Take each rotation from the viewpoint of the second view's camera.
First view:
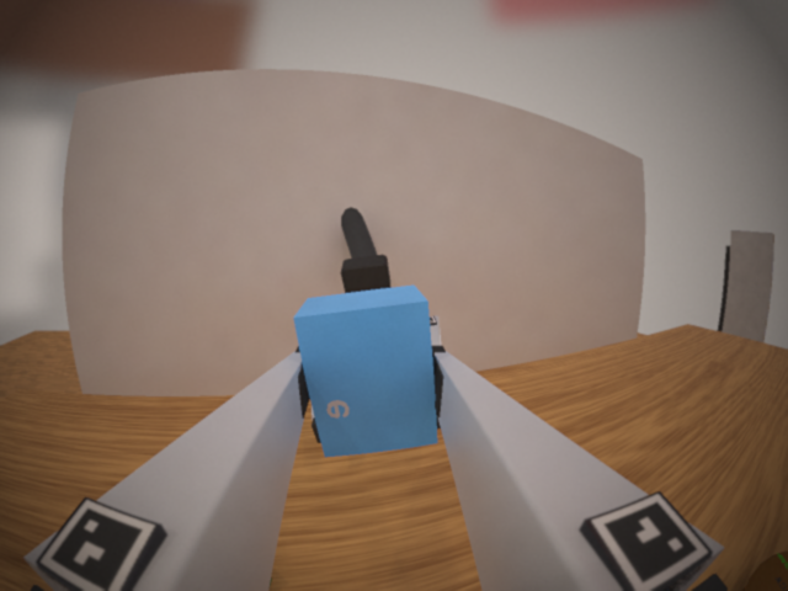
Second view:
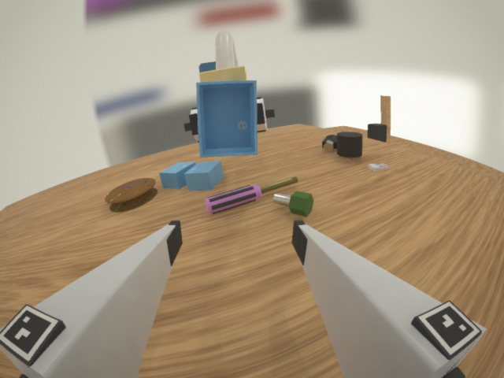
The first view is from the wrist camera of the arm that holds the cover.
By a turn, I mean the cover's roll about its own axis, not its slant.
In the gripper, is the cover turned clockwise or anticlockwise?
clockwise

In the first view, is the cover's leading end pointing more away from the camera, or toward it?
away

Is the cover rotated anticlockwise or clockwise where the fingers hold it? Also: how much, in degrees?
7 degrees clockwise
